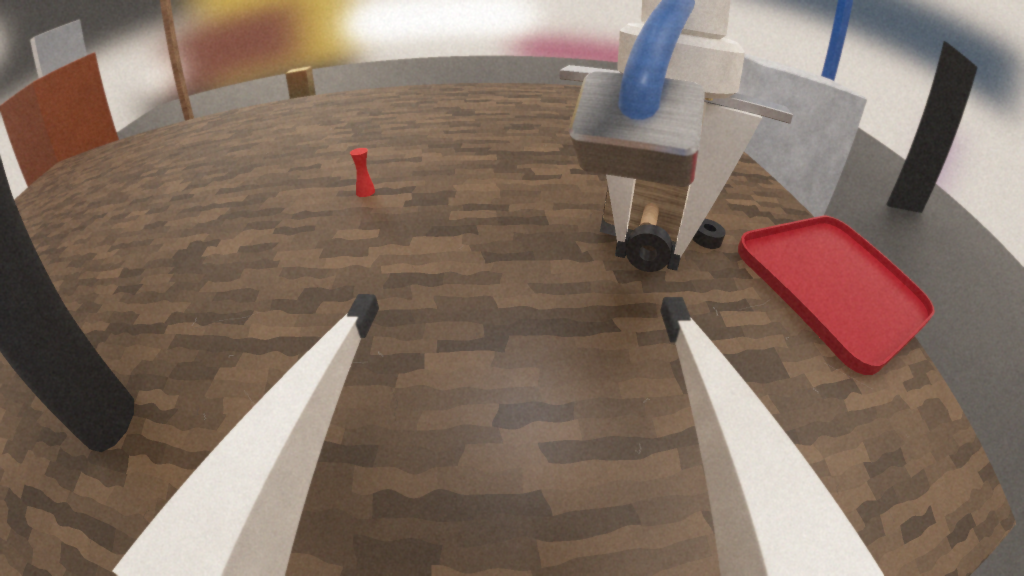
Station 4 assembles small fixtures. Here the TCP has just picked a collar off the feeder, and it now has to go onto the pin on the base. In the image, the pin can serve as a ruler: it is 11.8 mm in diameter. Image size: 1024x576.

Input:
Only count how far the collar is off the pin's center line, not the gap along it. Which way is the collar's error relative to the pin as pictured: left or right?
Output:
Right
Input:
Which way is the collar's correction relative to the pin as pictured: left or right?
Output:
Left
